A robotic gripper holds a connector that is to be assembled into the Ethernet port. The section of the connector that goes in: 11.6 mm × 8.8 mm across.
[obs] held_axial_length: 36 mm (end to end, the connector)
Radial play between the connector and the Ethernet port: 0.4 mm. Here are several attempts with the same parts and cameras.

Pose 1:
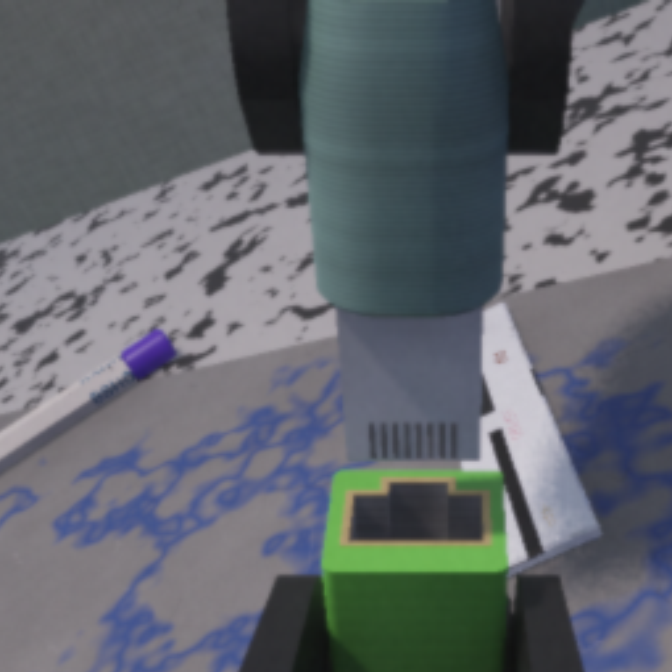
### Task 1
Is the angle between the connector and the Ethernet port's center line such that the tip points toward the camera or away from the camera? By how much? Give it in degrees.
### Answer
0°
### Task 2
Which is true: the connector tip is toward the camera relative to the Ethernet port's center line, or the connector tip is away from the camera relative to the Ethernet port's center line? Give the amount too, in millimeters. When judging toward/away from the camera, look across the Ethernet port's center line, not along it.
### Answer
0 mm
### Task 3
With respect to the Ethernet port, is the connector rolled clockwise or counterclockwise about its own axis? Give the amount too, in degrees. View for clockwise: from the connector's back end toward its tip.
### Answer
0°
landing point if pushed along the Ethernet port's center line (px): [416, 517]
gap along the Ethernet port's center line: 8 mm

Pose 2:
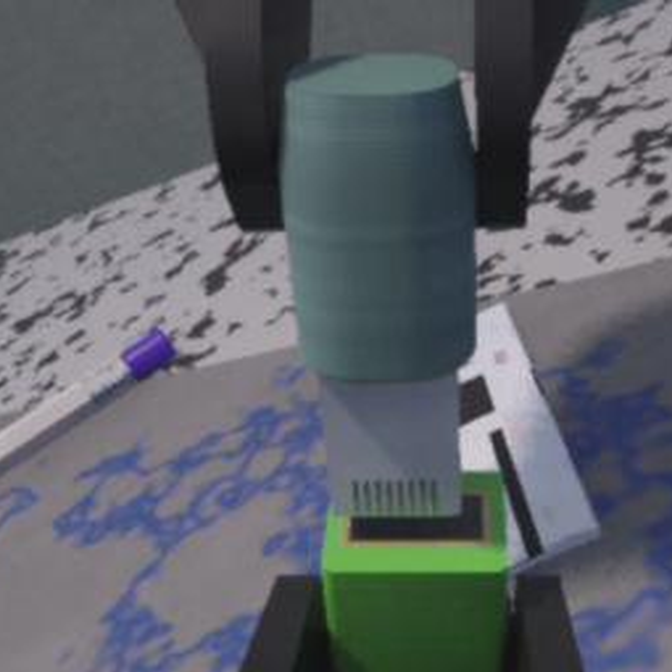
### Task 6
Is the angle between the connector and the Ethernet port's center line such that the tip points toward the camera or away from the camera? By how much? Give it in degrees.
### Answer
2° toward
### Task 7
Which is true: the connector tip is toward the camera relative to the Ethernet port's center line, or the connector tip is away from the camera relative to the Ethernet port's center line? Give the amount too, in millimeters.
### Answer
0 mm
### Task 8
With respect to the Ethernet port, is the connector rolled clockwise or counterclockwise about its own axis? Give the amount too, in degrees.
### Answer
1° clockwise
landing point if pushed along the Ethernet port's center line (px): [399, 516]
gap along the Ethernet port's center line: 2 mm

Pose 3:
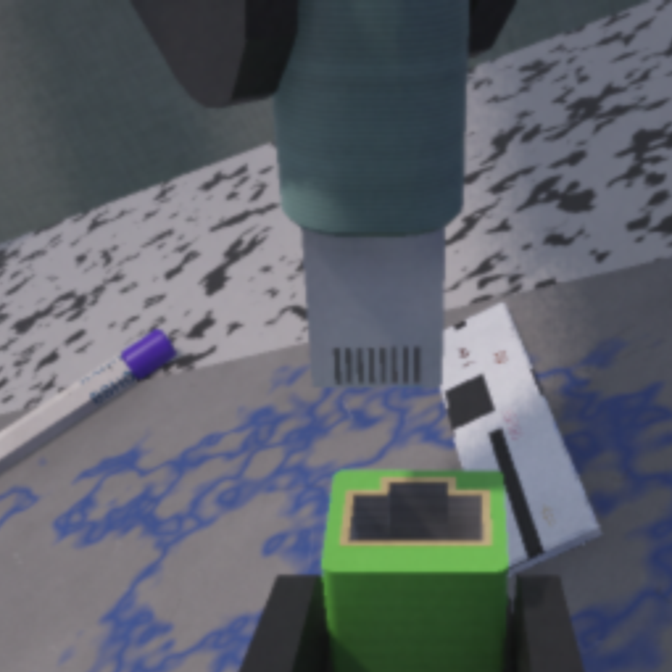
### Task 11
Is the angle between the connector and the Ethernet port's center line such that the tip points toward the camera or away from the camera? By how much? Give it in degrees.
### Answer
0°
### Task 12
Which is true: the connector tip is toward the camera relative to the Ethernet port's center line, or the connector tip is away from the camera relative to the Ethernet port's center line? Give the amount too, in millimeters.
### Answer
7 mm away
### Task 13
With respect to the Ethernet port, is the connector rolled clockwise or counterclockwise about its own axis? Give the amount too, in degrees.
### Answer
4° counterclockwise
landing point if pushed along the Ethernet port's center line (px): [382, 478]
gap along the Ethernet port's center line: 12 mm

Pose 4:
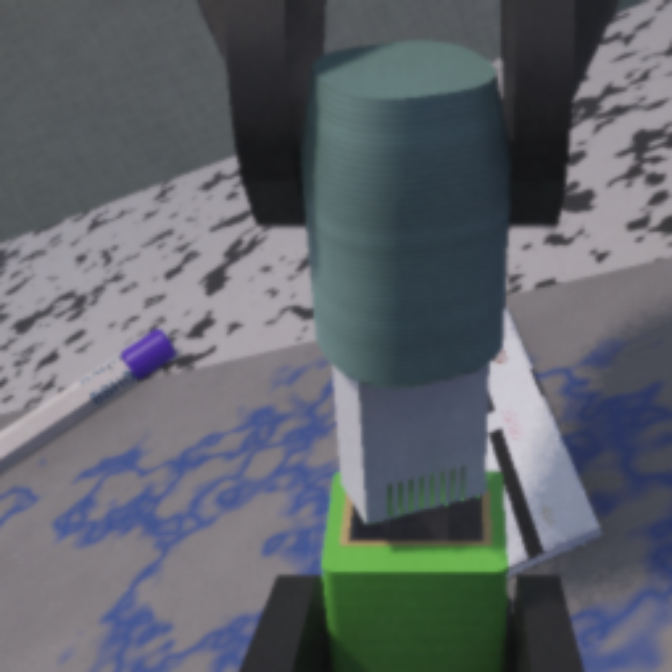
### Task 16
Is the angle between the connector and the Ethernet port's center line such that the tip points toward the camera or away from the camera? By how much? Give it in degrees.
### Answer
2° away
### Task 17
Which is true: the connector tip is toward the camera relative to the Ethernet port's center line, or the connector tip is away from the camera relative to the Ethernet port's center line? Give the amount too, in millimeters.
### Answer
0 mm
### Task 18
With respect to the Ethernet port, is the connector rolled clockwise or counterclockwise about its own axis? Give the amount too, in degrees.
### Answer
24° counterclockwise
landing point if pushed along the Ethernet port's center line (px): [414, 519]
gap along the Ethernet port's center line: 3 mm

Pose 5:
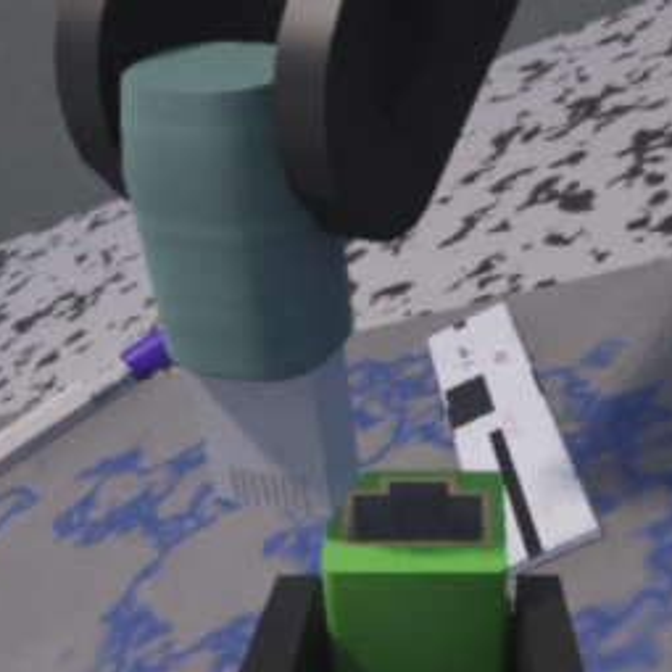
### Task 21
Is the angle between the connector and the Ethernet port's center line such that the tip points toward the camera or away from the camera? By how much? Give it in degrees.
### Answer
0°
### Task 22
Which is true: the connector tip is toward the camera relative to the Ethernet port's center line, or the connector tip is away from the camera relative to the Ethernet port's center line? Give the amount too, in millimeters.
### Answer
2 mm away
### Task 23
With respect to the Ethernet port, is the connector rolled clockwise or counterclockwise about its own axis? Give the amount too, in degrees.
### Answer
19° clockwise
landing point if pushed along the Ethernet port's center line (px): [292, 515]
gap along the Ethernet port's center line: 3 mm

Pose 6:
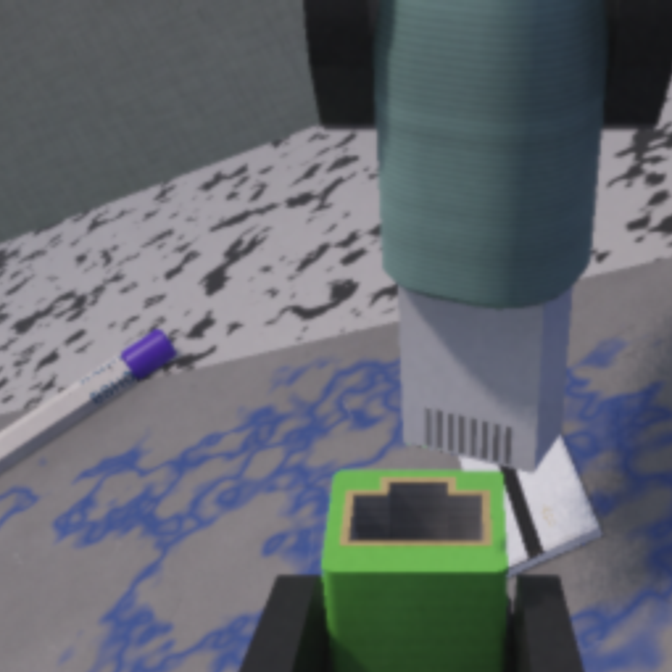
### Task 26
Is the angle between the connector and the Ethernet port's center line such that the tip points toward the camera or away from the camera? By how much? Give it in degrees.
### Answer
0°
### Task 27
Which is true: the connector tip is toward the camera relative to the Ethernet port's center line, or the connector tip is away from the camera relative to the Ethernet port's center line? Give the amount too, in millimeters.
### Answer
5 mm toward
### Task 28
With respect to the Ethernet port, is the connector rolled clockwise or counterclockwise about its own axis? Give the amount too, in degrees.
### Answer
24° clockwise
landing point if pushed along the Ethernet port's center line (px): [480, 551]
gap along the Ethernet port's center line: 12 mm

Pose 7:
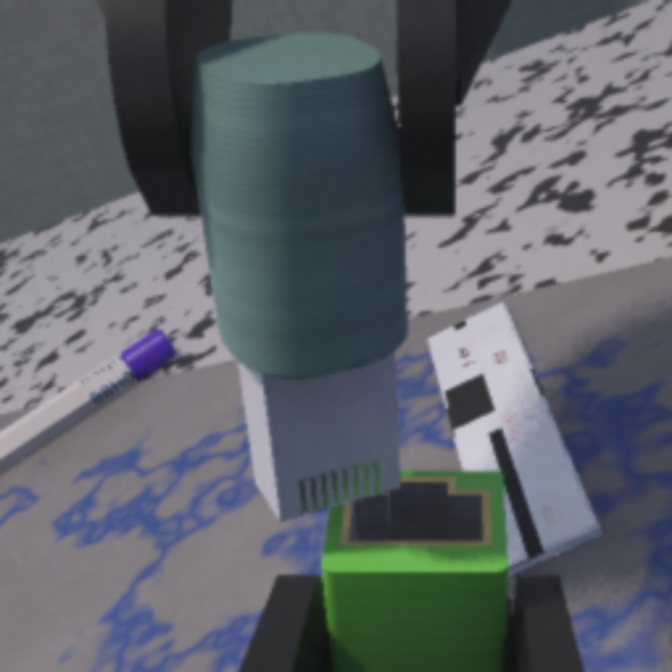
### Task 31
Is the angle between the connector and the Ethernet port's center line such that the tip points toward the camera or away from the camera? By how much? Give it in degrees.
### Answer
0°
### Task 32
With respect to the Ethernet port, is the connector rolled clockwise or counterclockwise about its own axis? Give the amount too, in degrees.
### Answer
27° counterclockwise
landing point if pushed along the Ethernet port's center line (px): [331, 520]
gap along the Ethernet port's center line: 4 mm

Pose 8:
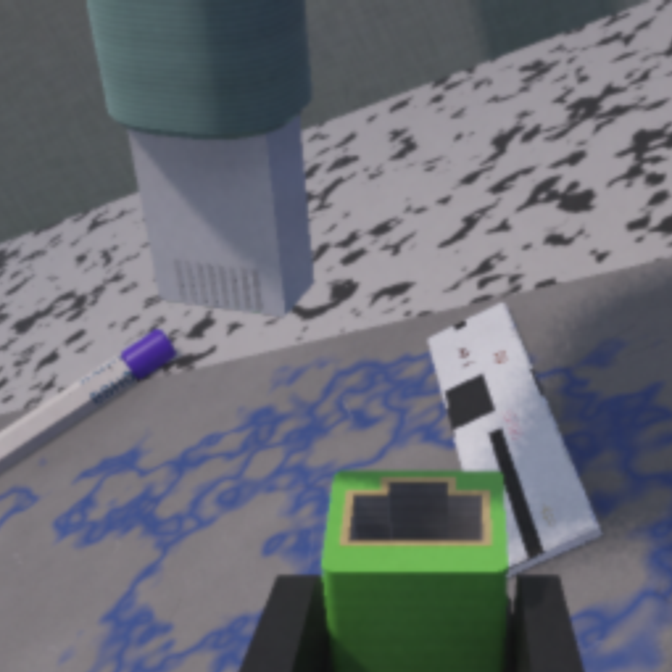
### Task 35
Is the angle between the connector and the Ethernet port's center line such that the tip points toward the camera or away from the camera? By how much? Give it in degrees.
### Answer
0°
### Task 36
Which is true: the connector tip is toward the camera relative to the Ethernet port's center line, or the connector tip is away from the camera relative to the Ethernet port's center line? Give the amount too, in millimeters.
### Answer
8 mm away
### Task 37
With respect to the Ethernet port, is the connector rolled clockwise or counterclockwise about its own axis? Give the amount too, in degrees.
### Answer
16° clockwise
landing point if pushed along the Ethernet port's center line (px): [263, 479]
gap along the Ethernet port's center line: 19 mm
